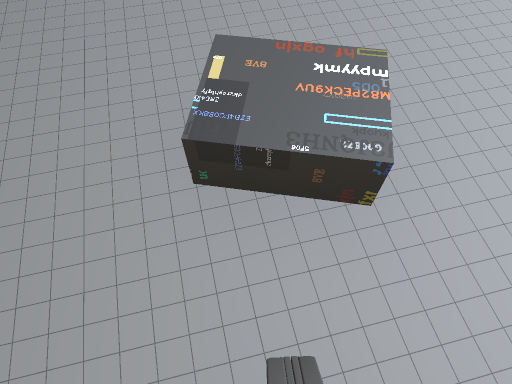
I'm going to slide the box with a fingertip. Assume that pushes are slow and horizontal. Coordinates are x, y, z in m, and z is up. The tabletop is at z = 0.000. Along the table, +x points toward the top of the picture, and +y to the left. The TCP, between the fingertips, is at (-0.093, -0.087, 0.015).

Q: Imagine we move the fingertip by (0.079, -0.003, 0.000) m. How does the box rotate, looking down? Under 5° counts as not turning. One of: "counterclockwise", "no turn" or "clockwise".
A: no turn
